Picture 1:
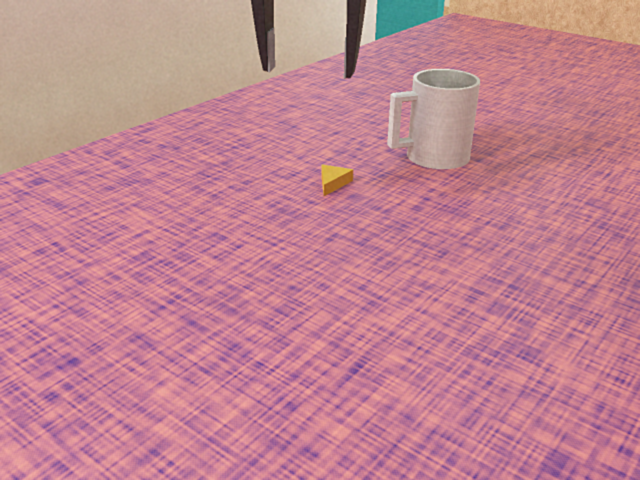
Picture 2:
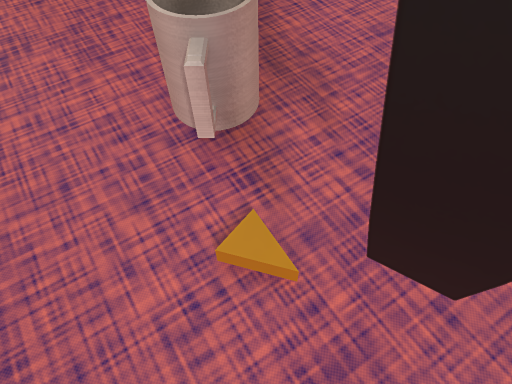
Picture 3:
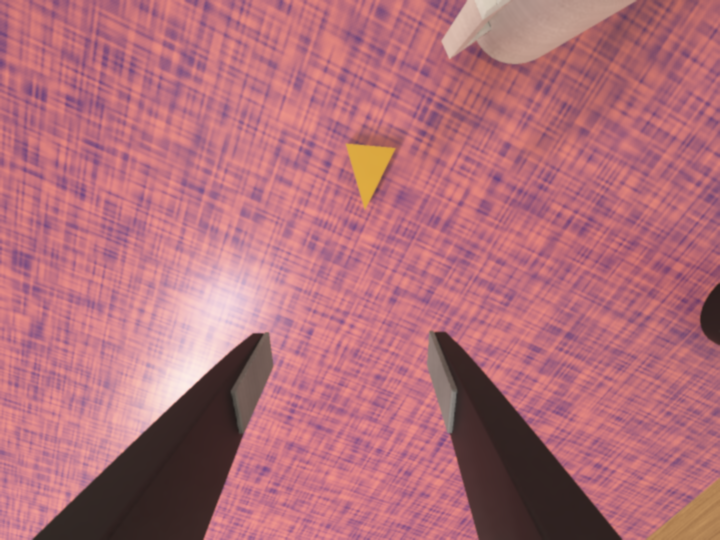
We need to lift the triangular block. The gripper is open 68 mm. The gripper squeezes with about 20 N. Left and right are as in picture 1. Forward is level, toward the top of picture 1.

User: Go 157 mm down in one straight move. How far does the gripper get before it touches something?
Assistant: About 146 mm
